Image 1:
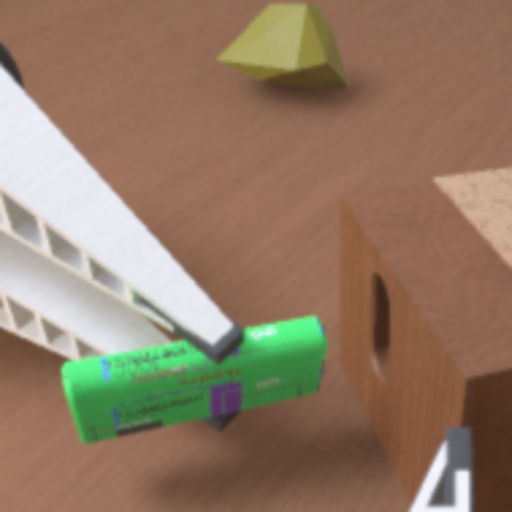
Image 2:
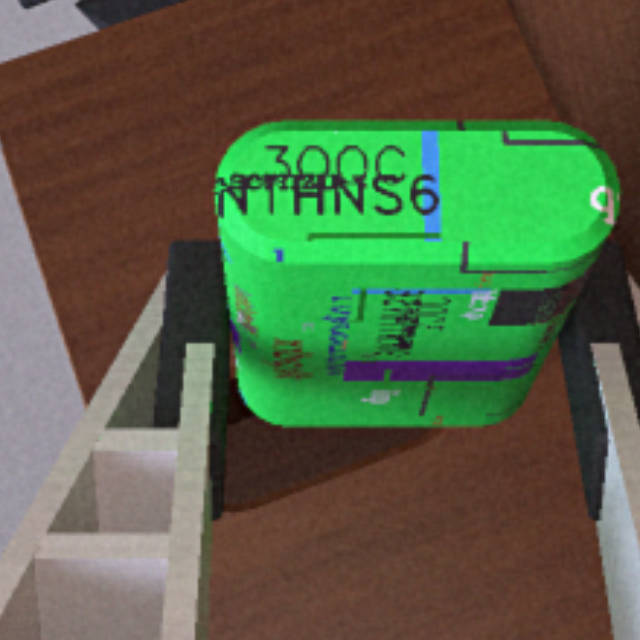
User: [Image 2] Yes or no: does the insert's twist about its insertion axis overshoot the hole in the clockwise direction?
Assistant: Yes
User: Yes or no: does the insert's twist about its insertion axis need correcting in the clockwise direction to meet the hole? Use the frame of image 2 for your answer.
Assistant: No
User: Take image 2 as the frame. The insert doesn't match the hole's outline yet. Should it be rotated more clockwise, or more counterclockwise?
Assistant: It should be rotated more counterclockwise.
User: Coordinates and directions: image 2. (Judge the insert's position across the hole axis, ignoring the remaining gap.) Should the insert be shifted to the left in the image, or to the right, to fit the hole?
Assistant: It should be shifted to the left.
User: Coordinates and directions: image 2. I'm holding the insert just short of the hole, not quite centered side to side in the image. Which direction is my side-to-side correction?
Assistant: Leftward.
